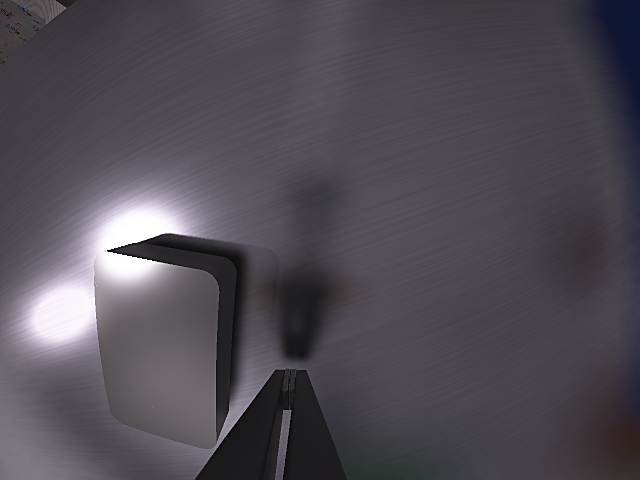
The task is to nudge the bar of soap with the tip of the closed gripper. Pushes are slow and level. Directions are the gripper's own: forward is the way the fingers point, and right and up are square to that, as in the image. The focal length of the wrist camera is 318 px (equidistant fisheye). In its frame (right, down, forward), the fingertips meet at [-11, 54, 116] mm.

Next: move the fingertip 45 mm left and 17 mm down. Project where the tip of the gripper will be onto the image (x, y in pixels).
[191, 402]

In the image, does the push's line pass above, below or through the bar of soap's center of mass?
Below it

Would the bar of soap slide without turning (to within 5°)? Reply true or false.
false

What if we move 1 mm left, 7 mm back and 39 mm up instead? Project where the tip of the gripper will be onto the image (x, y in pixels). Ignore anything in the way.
[283, 288]

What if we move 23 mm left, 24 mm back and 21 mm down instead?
[227, 454]
